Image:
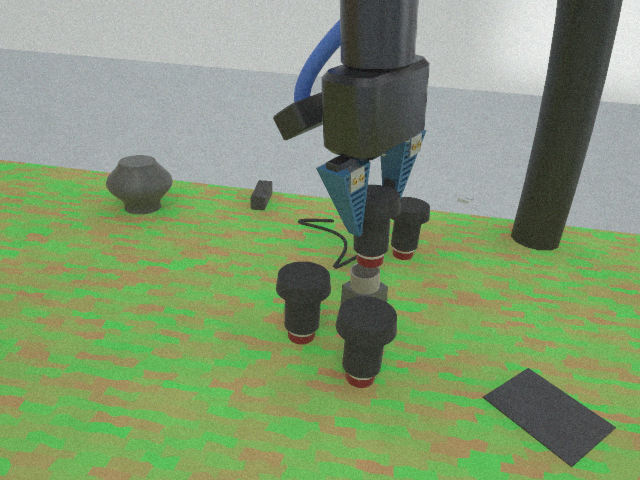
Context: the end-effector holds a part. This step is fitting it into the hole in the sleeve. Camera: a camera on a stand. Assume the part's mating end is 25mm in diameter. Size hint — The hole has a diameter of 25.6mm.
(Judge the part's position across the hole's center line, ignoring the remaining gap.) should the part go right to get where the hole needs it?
no
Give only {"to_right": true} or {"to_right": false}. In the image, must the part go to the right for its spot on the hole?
{"to_right": false}
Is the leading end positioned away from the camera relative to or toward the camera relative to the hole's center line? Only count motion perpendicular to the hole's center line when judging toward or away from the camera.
toward
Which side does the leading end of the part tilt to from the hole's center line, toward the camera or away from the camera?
toward
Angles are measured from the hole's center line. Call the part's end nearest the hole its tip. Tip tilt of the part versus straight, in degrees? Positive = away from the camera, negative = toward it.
-5°
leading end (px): (370, 261)
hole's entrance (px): (365, 270)
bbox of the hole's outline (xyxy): [351, 262, 378, 278]
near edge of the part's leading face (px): (370, 267)
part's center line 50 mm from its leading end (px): (372, 212)
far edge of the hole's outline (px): (365, 262)
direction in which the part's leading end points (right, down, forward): [0.00, 0.89, 0.46]
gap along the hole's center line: 12.8 mm
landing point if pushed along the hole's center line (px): (369, 272)
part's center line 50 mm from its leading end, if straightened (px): (370, 214)
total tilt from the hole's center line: 5°
